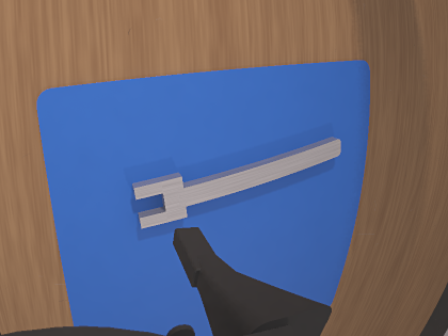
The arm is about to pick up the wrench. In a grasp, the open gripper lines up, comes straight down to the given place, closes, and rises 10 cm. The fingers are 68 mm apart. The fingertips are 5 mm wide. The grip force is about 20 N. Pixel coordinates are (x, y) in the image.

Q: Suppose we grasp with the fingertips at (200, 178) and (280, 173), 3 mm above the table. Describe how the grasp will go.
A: A finger hits the wrench on the way in.
